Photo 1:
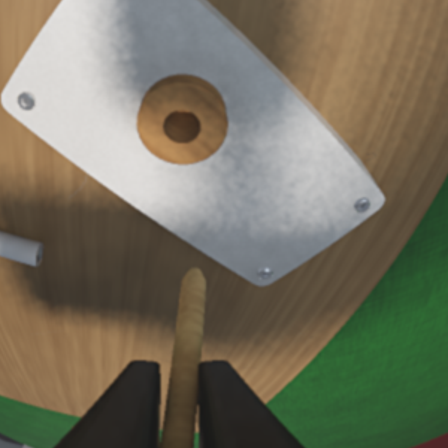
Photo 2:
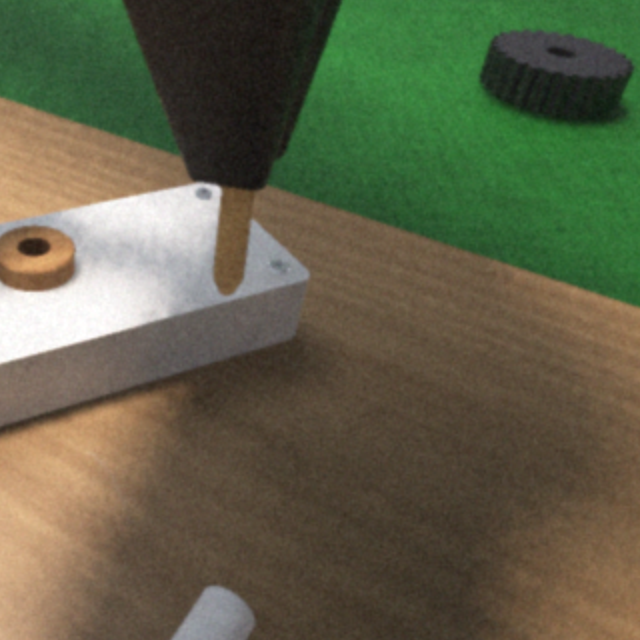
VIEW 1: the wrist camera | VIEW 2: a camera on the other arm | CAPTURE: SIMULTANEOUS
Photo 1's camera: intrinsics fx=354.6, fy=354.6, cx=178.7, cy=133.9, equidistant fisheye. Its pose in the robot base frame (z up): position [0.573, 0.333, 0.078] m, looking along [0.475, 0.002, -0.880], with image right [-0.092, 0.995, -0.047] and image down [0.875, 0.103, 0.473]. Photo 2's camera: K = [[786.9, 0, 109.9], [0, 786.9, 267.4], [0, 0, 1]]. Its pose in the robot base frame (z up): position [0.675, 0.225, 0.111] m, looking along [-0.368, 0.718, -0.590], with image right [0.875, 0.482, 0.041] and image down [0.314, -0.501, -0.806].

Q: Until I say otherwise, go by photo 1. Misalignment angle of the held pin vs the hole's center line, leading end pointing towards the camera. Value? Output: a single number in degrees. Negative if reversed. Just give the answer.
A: -1.4
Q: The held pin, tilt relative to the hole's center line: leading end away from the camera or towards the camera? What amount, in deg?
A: Away, 1.4°
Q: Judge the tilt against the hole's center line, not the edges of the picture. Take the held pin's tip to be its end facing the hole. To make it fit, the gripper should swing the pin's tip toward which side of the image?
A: Left
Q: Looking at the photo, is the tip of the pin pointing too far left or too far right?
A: It's pointing too far right.
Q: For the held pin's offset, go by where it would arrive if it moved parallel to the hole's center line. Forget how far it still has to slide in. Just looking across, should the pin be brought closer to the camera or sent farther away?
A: closer
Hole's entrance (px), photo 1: (181, 127)
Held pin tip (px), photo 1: (194, 271)
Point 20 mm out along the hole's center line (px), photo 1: (175, 196)
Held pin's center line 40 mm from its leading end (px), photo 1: (178, 431)
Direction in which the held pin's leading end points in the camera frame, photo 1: [0.10, -0.45, 0.89]
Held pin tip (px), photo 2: (226, 290)
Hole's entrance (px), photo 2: (34, 247)
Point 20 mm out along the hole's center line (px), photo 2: (32, 158)
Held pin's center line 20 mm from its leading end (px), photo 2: (236, 202)
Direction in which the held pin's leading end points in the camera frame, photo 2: [0.00, 0.78, 0.62]
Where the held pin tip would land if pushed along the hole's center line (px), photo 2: (226, 291)
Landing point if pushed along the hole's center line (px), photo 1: (194, 271)
